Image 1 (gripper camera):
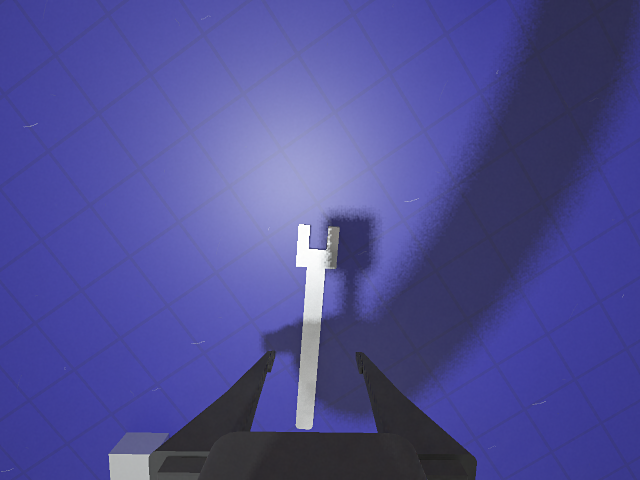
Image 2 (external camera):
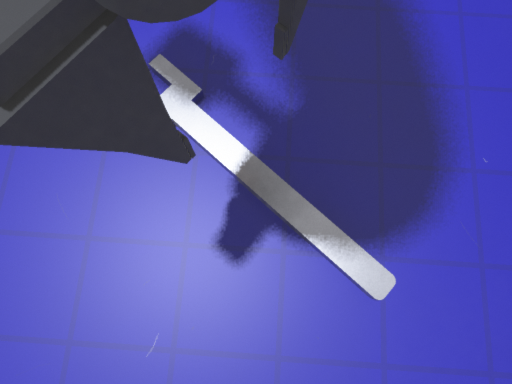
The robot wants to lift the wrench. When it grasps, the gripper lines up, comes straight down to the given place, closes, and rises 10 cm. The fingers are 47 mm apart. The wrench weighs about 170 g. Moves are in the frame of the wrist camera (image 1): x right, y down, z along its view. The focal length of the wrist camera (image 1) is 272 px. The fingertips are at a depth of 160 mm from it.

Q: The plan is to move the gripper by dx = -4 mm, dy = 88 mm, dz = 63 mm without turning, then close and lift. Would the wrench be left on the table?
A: Yes.
